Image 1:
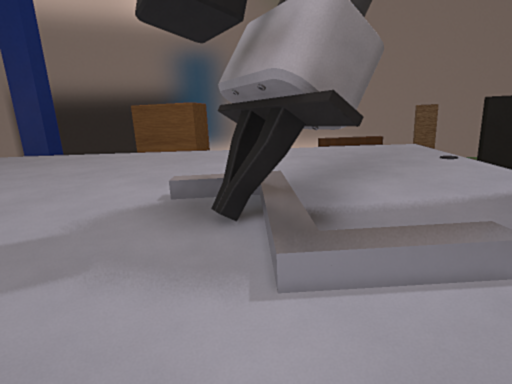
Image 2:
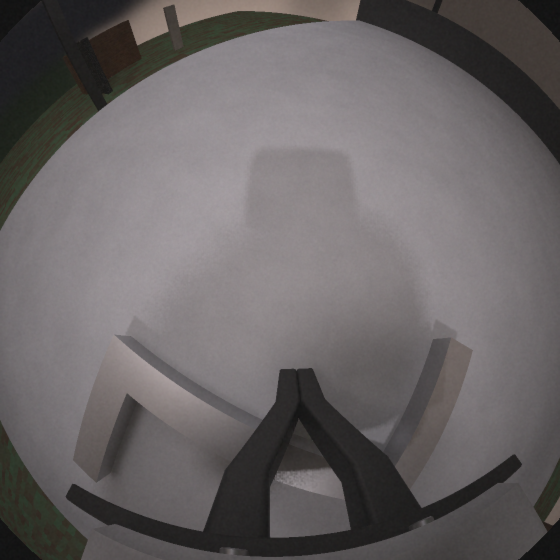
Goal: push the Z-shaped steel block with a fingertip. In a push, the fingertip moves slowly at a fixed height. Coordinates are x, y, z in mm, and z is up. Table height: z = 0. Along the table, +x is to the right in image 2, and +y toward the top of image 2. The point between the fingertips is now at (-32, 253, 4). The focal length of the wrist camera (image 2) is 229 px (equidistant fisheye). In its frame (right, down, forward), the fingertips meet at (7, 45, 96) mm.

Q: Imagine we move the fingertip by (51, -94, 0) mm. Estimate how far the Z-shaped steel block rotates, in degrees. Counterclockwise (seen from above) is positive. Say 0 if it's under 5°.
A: -23

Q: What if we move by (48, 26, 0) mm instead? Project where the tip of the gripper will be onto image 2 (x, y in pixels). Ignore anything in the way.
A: (390, 320)

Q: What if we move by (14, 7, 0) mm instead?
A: (325, 364)
